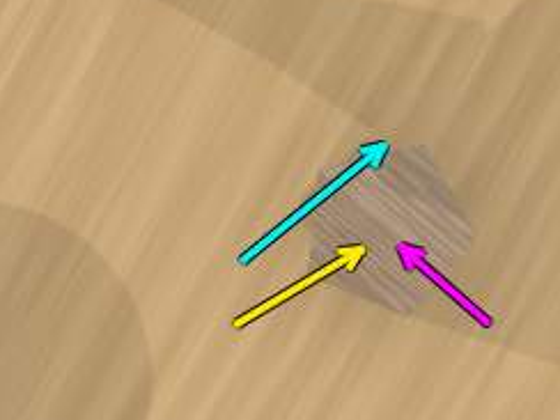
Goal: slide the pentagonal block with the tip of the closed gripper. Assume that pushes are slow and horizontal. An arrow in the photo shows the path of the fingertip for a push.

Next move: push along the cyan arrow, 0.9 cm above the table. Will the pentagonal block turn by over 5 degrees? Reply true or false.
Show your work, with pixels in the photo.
The push goes from (243, 259) to (382, 146).
In the photo, it goes mostly right.
The center of mass is at (385, 231).
The push's line passes above the center of mass.
Pushing right, above the center of mass, turns it clockwise.
Answer: true
